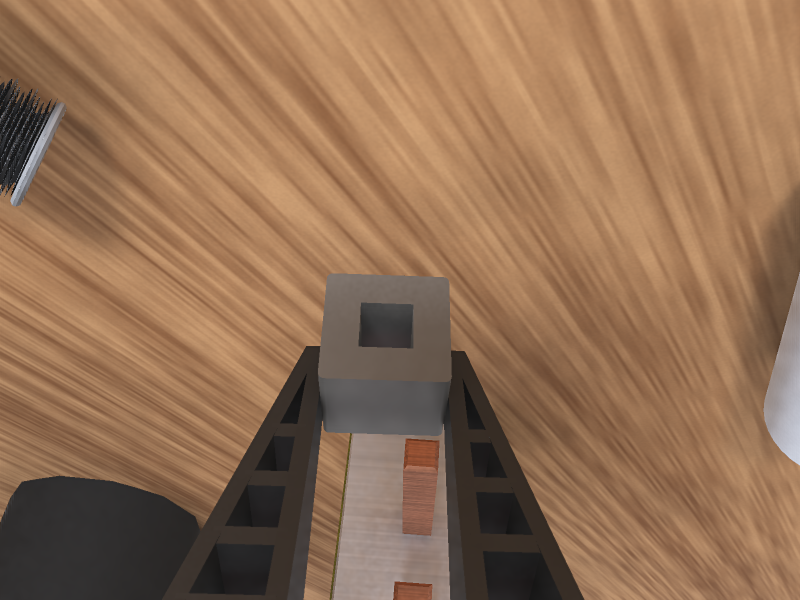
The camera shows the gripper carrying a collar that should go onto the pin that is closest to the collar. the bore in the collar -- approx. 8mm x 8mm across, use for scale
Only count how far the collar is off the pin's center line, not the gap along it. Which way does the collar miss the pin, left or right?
left
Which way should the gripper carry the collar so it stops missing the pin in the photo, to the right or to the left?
It should carry it to the right.
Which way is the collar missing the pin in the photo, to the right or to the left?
It's missing it to the left.
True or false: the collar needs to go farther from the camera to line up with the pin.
True
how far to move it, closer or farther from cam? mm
farther, 5.8 mm
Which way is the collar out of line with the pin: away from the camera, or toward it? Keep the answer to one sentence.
It is out of line toward the camera.
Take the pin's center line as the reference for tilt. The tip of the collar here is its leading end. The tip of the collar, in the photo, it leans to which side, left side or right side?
left
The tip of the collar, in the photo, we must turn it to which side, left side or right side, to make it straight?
right
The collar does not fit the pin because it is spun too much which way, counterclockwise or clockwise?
counterclockwise
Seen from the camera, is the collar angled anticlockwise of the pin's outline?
Yes
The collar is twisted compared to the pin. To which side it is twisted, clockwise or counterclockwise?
Counterclockwise
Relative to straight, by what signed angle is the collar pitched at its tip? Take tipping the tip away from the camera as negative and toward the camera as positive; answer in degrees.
+2°
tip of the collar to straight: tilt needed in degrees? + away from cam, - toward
+2°
